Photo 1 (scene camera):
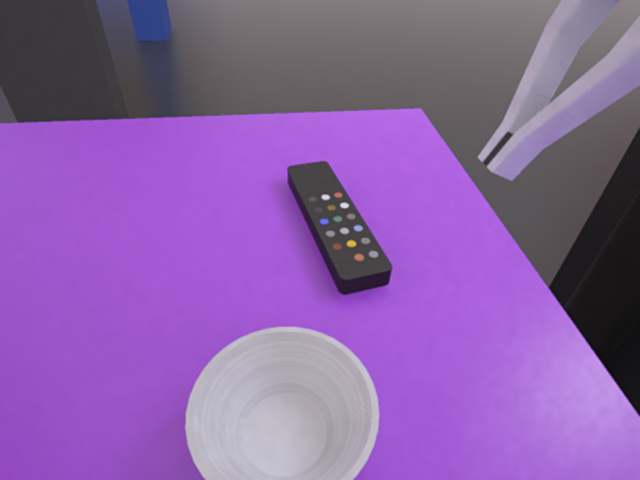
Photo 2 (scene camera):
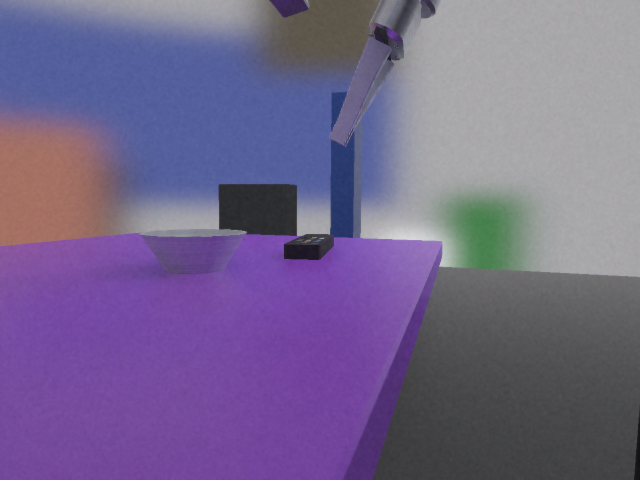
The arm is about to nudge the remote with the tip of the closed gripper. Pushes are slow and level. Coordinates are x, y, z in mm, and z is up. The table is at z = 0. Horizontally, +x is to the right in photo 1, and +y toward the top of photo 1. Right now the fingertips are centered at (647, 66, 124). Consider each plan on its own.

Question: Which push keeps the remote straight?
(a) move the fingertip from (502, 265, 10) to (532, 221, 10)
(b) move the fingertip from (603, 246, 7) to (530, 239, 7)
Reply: (a)

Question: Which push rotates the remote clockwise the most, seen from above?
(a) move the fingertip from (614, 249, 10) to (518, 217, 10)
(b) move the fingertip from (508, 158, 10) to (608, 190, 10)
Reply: (b)

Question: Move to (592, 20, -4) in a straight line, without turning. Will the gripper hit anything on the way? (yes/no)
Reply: yes

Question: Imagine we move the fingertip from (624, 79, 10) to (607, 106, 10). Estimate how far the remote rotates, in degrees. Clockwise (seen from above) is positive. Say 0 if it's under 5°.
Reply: 0

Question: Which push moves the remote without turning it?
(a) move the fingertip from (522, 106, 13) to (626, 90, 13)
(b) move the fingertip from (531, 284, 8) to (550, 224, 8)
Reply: (b)

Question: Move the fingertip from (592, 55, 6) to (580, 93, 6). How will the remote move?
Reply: It slides along with almost no turn.

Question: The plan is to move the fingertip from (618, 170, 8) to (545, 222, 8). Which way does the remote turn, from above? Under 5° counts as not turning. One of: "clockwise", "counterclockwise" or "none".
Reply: counterclockwise

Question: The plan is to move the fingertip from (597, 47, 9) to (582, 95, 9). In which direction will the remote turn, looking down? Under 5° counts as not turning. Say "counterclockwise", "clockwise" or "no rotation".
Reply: no rotation

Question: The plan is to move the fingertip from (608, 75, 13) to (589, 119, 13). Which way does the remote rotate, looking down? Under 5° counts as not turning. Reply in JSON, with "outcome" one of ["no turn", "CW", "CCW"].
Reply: {"outcome": "no turn"}

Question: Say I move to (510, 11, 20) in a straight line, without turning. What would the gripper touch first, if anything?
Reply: The bowl
